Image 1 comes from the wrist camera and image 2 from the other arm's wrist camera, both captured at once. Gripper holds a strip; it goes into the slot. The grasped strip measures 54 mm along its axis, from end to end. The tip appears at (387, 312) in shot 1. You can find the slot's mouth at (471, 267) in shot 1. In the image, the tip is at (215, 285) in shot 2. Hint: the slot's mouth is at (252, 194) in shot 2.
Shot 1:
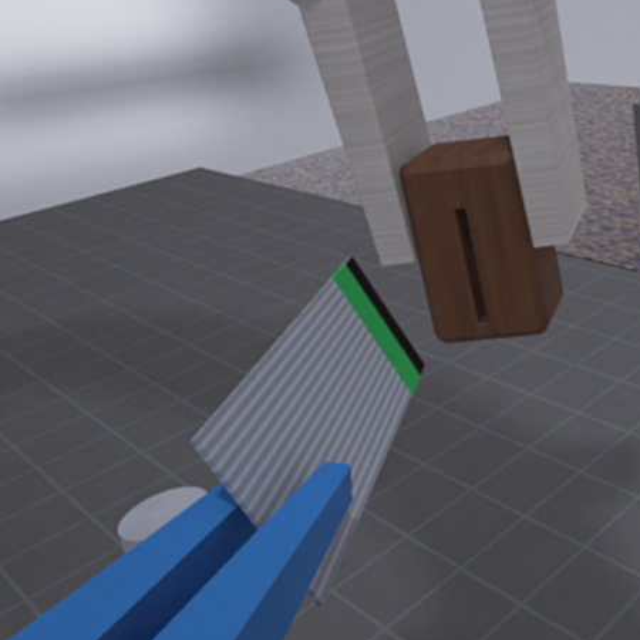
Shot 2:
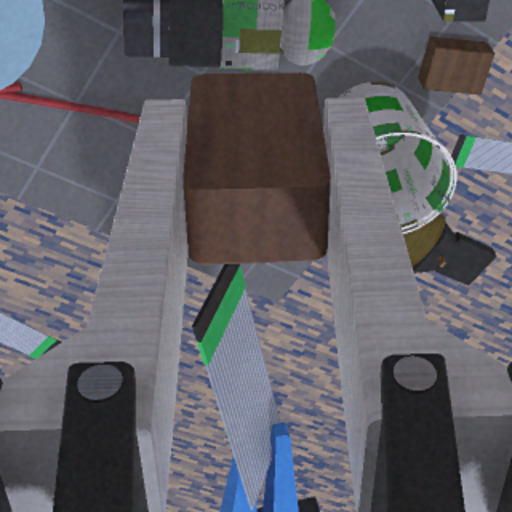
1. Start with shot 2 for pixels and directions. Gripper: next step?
Tilt the strip's tail end 10° left, pivoting on its tip. Twist it 20° clockwise, as seen from its tail end. Move the strip 7.4 mm right and 1.2 mm away from the camera. Then guide it straight in.
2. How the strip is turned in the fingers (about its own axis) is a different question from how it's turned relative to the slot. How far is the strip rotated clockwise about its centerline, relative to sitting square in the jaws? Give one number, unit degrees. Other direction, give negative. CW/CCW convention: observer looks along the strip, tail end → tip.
-32
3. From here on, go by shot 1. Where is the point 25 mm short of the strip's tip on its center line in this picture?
(342, 385)
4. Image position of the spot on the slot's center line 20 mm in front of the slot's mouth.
(433, 315)
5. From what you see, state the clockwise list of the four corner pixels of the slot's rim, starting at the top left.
(454, 210), (464, 209), (488, 323), (478, 324)
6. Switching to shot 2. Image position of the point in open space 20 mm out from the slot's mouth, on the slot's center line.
(253, 278)
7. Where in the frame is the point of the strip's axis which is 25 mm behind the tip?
(241, 377)
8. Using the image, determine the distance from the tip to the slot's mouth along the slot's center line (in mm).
20.2 mm
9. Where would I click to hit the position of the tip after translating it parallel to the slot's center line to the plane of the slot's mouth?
(210, 199)
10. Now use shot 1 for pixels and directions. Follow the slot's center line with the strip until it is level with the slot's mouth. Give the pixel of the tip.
(431, 264)
